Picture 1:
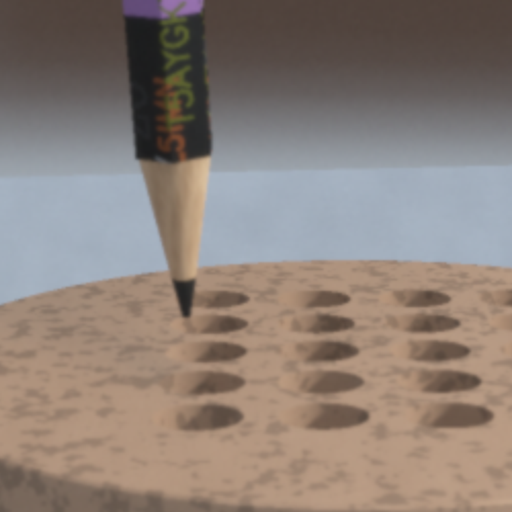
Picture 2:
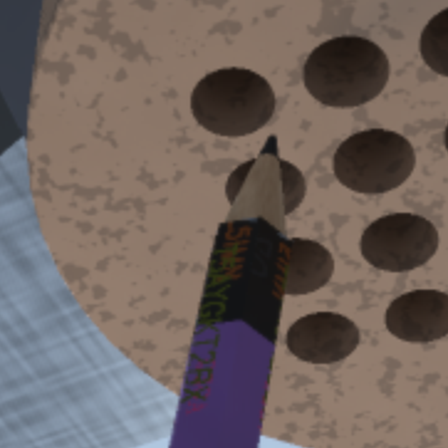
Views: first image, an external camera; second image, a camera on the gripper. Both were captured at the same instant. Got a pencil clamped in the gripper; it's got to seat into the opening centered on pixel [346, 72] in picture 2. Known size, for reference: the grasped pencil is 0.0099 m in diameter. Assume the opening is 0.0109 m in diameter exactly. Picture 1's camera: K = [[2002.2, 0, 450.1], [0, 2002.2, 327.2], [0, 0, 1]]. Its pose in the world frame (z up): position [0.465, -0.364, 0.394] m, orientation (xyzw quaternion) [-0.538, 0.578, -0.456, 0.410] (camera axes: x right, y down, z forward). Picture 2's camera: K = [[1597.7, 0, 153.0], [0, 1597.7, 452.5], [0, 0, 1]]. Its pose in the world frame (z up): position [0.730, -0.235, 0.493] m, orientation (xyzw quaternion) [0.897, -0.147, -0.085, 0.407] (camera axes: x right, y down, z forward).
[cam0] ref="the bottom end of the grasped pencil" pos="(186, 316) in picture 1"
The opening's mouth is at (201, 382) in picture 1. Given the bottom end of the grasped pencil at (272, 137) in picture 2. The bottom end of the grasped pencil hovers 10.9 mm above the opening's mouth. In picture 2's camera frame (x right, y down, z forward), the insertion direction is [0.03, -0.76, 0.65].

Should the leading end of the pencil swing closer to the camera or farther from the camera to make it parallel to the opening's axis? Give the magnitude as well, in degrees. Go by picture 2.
Closer, 1°

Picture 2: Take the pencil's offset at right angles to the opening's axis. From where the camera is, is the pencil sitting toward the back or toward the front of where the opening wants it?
back

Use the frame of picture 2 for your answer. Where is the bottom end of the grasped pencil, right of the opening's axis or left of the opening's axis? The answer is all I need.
Left

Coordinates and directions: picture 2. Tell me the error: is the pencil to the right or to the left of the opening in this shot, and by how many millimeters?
To the left, 9.5 millimeters

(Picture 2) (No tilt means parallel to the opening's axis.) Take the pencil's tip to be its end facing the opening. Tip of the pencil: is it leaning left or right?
Right.

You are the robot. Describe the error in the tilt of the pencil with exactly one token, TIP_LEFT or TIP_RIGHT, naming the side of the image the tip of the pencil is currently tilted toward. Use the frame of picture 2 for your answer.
TIP_RIGHT
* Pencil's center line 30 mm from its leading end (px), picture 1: (168, 71)
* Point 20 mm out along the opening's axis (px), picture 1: (199, 226)
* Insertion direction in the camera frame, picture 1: [-0.02, 0.97, 0.25]
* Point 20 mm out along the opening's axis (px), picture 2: (353, 174)
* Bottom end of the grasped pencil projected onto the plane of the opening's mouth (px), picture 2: (271, 83)
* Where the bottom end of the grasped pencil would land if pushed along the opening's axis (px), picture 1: (188, 404)

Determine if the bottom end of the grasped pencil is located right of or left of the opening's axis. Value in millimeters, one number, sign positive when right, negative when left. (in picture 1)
-1.7

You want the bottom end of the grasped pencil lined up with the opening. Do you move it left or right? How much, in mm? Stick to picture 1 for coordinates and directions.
Right, 1.7 mm

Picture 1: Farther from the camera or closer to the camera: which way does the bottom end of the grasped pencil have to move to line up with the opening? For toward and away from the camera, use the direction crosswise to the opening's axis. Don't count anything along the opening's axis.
Farther
